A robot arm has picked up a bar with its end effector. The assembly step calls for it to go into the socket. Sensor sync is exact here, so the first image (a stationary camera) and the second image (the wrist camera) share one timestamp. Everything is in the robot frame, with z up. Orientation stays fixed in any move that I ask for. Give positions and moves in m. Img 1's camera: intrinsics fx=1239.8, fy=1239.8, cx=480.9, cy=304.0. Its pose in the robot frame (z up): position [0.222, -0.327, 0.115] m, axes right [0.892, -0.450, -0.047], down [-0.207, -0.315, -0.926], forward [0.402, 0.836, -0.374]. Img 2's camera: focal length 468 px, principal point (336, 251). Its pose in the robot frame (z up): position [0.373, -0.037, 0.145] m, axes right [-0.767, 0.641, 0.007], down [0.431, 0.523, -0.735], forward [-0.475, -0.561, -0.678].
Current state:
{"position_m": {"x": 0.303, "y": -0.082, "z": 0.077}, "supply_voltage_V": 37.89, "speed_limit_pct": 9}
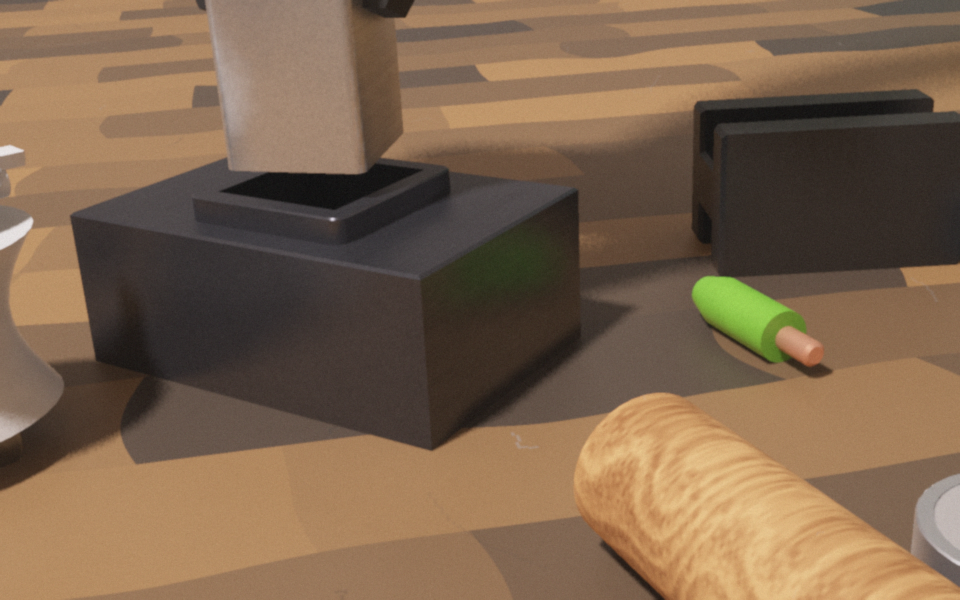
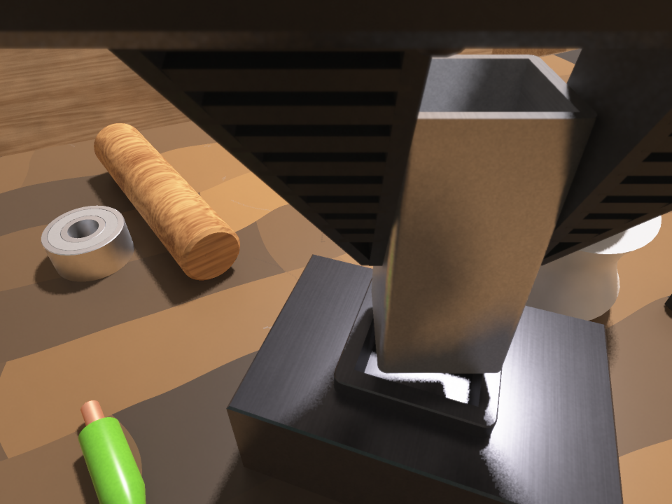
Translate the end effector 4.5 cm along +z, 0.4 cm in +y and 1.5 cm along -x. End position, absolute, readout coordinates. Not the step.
{"x": 0.288, "y": -0.078, "z": 0.122}
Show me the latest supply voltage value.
37.89 V
